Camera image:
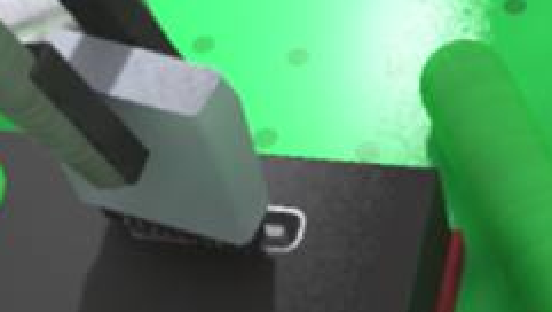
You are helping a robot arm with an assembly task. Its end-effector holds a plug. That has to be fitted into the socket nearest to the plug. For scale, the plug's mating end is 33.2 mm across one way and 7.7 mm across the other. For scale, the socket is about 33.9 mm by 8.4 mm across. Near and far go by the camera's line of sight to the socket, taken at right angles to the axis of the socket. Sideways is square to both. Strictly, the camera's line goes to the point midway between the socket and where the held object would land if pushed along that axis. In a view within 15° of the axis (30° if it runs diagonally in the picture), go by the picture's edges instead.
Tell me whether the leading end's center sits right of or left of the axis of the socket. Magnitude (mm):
left, 5.2 mm
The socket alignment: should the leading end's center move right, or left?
right
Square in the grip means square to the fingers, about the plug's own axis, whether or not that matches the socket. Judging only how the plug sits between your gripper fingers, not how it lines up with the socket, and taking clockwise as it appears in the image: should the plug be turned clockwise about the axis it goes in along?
No
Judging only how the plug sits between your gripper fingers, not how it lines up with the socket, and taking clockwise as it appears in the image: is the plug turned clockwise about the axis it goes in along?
Yes
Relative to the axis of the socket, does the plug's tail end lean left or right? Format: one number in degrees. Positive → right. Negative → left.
5
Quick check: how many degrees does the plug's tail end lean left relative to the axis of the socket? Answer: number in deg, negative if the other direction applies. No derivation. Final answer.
-5
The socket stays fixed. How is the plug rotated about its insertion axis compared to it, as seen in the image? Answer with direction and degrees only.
clockwise 9 degrees
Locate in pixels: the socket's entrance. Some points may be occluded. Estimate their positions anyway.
[217, 223]
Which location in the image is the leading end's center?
[184, 222]
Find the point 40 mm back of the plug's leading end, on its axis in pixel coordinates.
[133, 96]
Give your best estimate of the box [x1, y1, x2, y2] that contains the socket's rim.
[133, 200, 300, 248]
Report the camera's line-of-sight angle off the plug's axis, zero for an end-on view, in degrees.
35°
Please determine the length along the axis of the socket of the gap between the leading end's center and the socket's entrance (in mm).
1.5 mm
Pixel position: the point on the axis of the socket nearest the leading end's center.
[215, 220]
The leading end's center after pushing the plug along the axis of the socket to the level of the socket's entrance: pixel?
[187, 225]
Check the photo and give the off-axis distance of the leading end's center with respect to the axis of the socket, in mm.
6.0 mm
